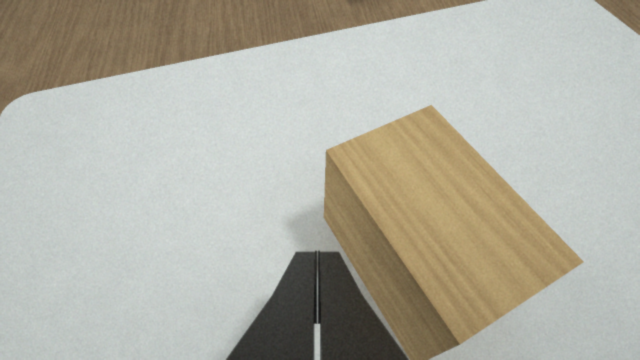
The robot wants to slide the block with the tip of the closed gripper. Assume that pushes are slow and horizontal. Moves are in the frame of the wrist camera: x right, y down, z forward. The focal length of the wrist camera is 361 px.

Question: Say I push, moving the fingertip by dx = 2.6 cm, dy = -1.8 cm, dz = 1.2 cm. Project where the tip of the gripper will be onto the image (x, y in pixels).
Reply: [390, 211]

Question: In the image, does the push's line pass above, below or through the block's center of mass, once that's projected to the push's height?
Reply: Above it

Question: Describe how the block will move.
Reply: It slides, and turns clockwise by about 15° (seen from above).

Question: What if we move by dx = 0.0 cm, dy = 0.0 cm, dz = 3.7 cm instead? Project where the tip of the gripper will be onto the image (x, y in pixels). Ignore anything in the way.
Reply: [318, 247]

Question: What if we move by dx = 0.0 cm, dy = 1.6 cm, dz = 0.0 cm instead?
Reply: [317, 317]
